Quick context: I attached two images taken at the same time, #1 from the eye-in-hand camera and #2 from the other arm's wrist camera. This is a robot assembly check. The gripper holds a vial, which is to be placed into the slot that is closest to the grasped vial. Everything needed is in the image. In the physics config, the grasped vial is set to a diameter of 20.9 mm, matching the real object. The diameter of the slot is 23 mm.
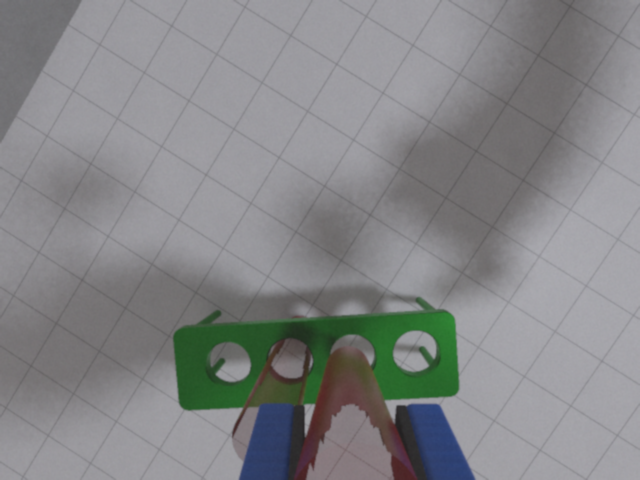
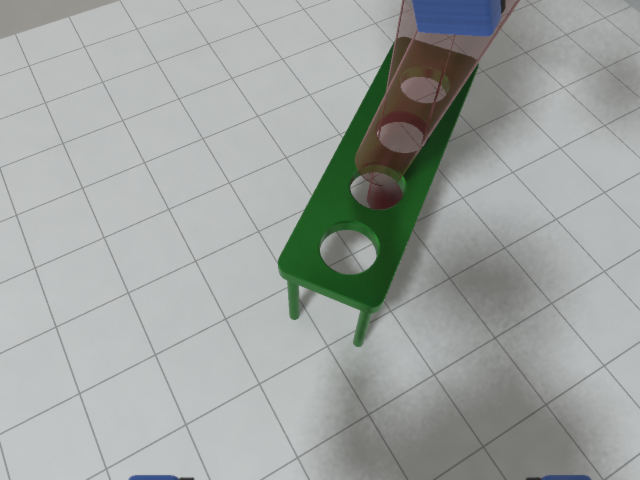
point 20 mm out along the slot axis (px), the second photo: (383, 155)
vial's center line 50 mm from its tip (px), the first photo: (349, 394)
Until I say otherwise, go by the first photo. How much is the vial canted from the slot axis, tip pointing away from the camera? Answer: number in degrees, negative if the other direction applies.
12
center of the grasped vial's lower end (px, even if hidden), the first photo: (347, 368)
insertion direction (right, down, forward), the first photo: [0.04, -0.03, 1.00]
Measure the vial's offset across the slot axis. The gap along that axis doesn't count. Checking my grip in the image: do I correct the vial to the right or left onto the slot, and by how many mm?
Right, 3.0 mm
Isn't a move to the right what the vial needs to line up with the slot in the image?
Yes
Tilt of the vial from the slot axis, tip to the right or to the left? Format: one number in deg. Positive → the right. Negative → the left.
0
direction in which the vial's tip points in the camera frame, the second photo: [-0.20, 0.42, 0.88]
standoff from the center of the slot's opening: 9.7 mm
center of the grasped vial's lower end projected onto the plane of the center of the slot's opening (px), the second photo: (376, 179)
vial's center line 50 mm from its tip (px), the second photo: (426, 82)
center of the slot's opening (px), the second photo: (377, 185)
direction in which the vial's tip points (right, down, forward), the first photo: [0.06, 0.17, 0.98]
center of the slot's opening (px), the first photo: (352, 357)
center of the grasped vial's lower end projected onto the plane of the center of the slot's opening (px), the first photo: (347, 361)
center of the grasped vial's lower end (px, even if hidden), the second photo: (379, 165)
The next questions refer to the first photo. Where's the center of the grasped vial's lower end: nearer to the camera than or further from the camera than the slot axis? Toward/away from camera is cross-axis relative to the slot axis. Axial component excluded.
further
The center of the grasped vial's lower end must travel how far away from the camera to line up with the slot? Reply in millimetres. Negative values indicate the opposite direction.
-1.5
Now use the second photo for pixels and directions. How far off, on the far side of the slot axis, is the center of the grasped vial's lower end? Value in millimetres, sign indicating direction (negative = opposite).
3.1
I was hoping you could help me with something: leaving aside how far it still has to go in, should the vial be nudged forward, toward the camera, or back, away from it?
forward
